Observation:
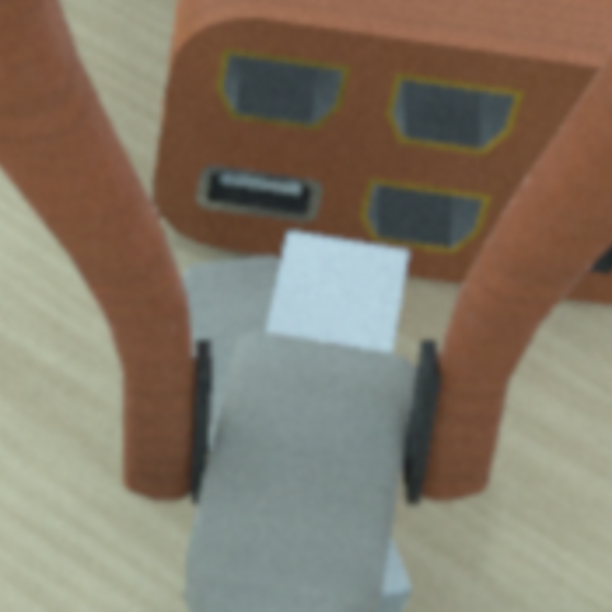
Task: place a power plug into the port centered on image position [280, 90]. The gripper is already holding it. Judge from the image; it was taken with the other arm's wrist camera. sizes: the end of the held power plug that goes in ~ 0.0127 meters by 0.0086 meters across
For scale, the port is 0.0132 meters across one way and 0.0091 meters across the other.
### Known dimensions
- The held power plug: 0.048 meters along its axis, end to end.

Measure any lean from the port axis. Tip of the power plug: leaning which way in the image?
Right
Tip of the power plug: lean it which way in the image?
Left
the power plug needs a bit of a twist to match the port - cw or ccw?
cw
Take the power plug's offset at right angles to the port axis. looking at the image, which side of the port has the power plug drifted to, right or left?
right
